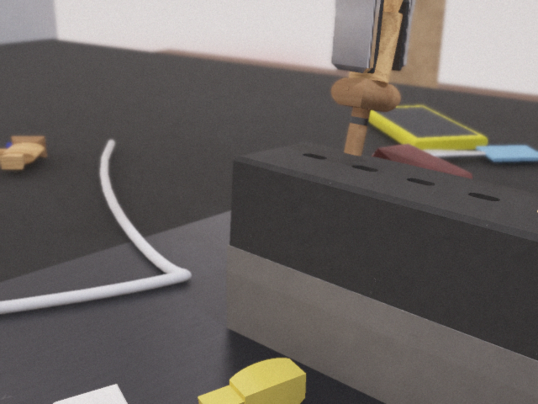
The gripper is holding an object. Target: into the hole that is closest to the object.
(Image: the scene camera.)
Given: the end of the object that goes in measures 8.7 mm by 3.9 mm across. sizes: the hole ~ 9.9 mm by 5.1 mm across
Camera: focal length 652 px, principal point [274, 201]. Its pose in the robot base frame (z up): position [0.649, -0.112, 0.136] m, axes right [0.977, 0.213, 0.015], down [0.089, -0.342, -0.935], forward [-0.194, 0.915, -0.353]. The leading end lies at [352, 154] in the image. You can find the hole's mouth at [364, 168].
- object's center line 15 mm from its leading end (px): [361, 111]
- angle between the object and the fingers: 12 deg
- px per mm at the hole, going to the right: 2.9
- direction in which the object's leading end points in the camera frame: [-0.19, 0.97, 0.13]
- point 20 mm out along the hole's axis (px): [371, 111]
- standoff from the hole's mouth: 4.0 mm
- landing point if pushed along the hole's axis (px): [351, 165]
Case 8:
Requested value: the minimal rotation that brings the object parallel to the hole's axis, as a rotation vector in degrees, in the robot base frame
[11, -5, 0]
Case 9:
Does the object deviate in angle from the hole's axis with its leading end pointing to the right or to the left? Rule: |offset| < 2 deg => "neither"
left
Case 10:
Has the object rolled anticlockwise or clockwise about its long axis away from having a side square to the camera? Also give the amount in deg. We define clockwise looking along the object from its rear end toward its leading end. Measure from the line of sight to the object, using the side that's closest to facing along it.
anticlockwise, 30 deg
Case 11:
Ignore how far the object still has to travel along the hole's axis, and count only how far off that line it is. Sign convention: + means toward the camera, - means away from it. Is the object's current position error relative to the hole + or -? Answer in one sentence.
The error is -.
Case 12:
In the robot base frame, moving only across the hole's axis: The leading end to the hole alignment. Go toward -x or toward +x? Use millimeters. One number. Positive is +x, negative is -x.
4.9
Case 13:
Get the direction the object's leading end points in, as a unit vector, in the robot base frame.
[-0.12, -0.25, -0.96]
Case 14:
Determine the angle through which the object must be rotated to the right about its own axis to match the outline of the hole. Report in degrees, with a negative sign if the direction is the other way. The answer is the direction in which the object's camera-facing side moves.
29
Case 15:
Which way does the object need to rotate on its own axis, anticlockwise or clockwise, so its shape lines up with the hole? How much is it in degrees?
anticlockwise, 29 deg
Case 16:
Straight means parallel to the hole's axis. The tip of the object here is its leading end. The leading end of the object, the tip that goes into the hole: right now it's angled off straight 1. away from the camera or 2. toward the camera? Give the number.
2
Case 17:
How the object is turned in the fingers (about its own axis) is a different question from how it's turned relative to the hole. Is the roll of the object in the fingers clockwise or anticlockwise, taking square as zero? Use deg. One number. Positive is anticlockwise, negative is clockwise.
-29
